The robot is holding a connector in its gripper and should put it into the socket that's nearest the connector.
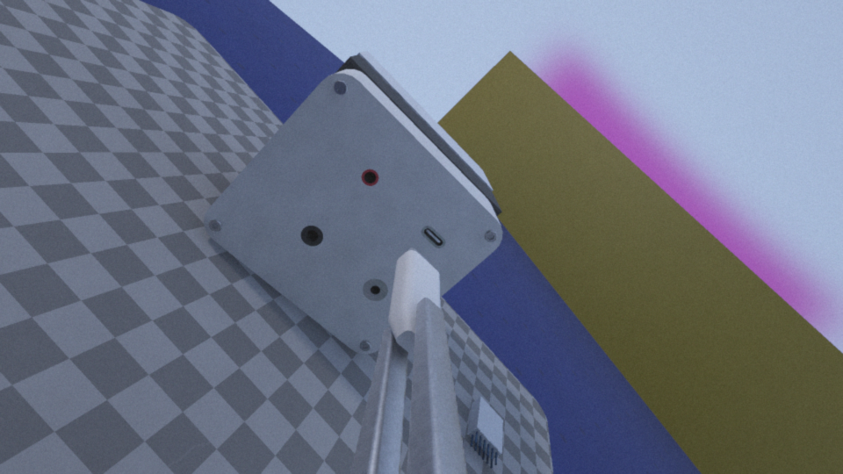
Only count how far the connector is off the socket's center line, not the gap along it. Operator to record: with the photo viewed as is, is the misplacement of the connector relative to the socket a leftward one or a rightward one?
Leftward
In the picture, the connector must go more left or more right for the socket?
More right
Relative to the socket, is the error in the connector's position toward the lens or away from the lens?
Toward the lens
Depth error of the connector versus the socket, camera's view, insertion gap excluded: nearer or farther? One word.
nearer
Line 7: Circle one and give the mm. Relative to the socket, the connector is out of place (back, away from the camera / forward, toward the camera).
Forward, toward the camera, 4.3 mm
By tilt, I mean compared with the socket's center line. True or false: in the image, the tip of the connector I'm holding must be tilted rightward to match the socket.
False
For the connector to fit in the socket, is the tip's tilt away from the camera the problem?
No
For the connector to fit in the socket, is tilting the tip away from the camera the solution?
Yes
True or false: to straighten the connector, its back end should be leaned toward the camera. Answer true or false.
true
